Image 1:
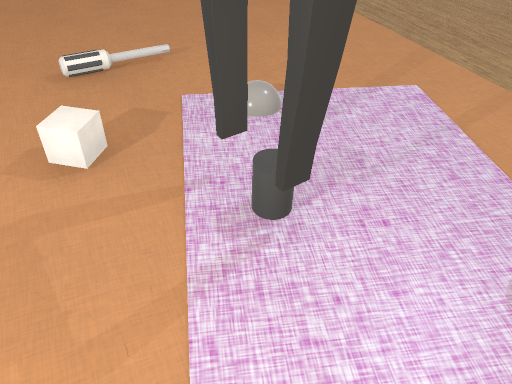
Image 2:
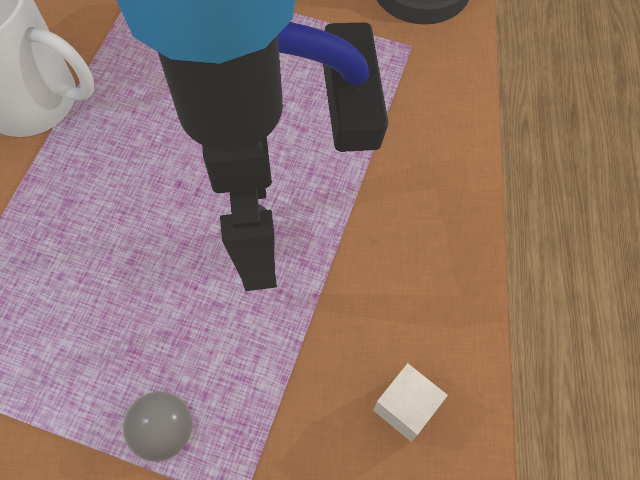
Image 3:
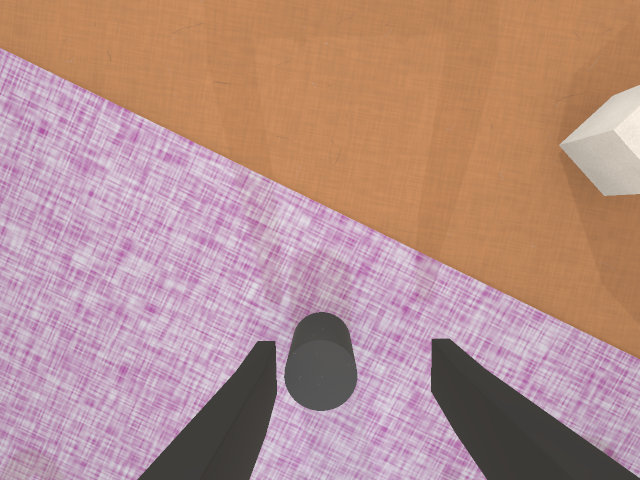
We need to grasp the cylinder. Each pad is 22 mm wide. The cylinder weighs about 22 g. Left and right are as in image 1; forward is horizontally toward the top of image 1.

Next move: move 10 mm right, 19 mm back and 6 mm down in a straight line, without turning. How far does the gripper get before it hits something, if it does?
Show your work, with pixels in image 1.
Path of the gripper's tip: (260, 155) to (275, 181)
Height above the table: 36 mm to 30 mm
Nothing is in the way.
Answer: All the way
